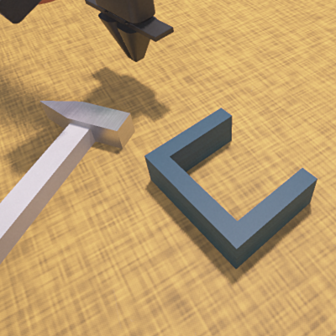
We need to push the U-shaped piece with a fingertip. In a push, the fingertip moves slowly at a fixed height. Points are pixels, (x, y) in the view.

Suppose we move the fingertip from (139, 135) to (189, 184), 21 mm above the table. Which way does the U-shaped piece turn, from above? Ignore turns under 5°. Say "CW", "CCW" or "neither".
CCW
